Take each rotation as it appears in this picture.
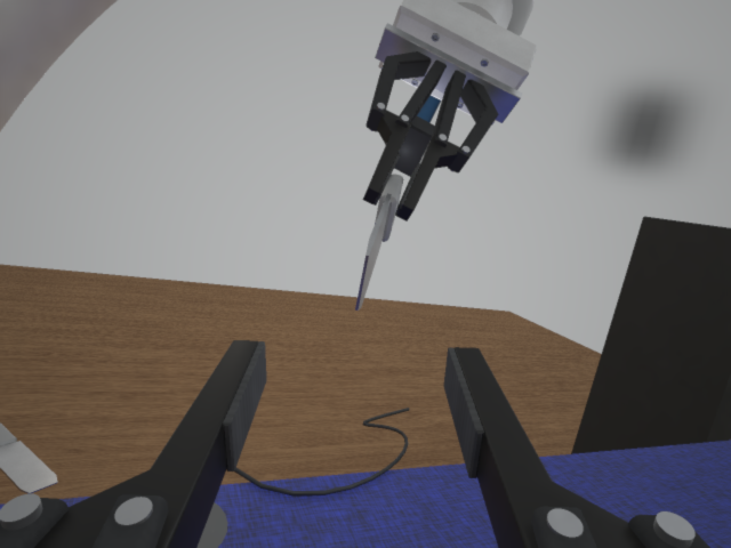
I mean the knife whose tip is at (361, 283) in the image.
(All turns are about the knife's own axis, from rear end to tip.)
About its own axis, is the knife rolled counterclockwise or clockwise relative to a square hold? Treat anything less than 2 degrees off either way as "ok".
Counterclockwise
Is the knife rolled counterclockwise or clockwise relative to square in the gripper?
Counterclockwise
